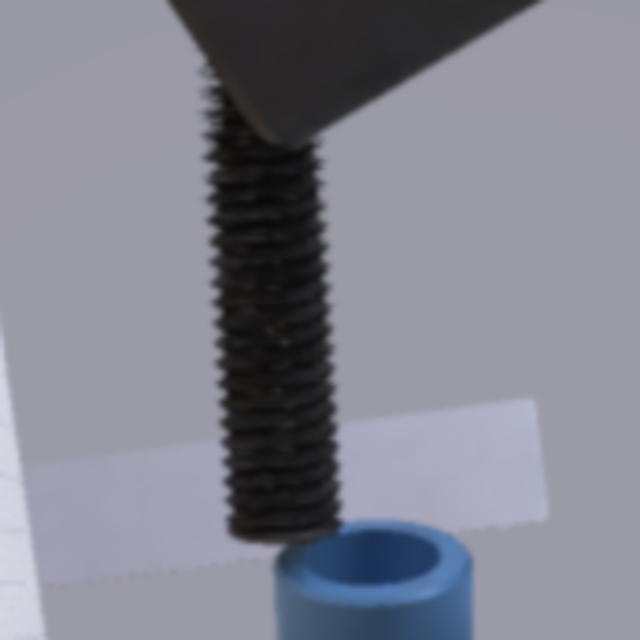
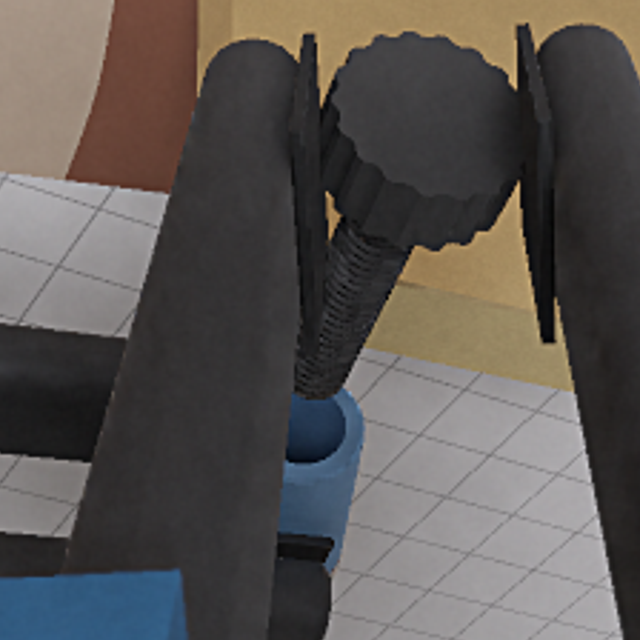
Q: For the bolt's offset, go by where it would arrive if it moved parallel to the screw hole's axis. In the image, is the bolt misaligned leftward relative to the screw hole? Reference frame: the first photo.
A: Yes

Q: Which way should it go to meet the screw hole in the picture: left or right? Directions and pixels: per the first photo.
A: Right

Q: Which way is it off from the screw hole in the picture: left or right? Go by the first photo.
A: Left

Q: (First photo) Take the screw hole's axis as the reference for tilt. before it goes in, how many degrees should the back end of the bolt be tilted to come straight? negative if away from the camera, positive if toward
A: +10.1°

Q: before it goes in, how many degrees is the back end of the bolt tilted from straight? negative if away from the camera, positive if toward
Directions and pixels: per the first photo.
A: -10.1°

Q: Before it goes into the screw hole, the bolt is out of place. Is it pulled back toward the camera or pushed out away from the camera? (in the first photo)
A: Pushed out

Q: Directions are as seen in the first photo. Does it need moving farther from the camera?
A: No.
